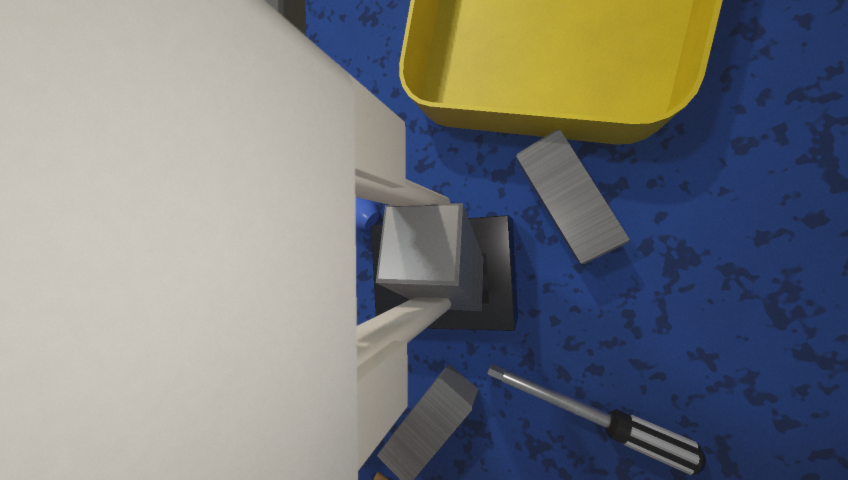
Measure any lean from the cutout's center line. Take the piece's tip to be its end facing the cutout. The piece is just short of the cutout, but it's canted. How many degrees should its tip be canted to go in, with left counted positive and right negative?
-3°
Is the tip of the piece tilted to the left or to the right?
The tip is tilted to the left.
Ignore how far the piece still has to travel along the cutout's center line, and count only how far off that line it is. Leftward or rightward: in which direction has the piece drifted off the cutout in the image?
Rightward
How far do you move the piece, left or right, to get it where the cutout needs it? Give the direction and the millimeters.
2 mm left
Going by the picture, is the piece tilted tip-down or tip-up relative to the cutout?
tip-down
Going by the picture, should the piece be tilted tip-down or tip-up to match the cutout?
tip-up
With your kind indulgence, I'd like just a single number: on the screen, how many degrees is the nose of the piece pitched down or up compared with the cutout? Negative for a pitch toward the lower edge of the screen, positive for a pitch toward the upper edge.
-18°
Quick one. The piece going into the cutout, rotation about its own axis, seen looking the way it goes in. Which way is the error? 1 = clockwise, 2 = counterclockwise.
1
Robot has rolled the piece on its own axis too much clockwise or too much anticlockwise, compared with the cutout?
clockwise
